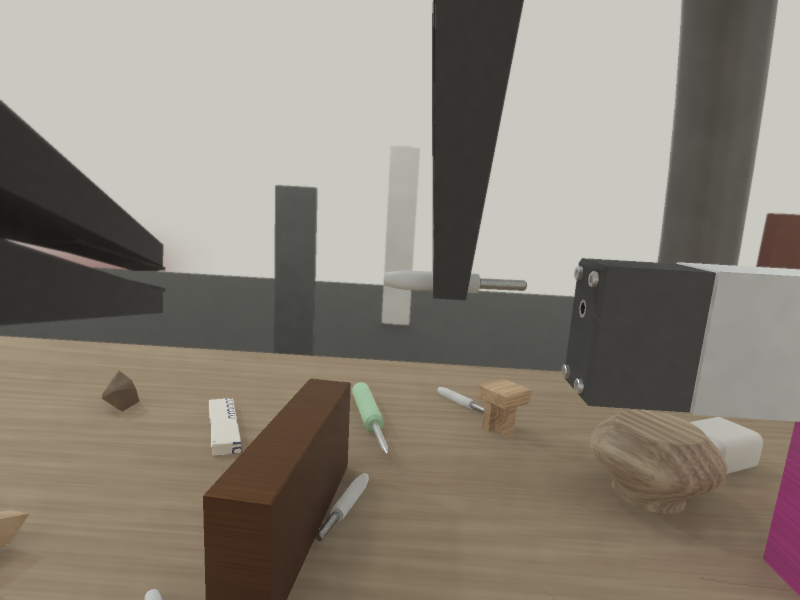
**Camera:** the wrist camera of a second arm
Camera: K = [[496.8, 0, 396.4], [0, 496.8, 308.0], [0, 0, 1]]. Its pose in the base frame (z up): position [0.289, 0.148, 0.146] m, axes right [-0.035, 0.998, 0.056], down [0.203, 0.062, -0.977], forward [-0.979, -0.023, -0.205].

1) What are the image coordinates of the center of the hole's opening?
(582, 308)

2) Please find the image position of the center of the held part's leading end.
(525, 285)

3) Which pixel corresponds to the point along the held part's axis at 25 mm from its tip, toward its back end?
(459, 282)

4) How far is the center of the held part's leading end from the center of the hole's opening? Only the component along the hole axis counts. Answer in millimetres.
22.8 mm

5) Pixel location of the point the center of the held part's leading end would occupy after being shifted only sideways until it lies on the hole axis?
(522, 304)

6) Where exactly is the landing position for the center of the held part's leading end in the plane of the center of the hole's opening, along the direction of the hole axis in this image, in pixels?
(587, 289)

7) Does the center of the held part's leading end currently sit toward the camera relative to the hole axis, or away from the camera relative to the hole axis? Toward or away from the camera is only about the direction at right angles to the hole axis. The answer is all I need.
toward

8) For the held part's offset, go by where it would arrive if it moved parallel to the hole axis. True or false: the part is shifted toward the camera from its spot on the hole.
True

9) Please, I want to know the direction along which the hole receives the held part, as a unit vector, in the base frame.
[0.00, 1.00, 0.00]

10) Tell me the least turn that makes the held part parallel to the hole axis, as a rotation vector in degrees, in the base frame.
[0, 0, -4]

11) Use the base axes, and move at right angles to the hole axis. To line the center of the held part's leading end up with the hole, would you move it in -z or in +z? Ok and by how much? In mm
7.7 mm -z

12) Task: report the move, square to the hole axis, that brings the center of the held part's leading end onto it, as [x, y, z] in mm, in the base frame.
[-2.1, 0.0, -7.7]

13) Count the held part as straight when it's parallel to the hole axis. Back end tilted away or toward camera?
toward

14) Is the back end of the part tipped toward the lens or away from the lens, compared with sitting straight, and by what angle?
Toward the lens, 4°
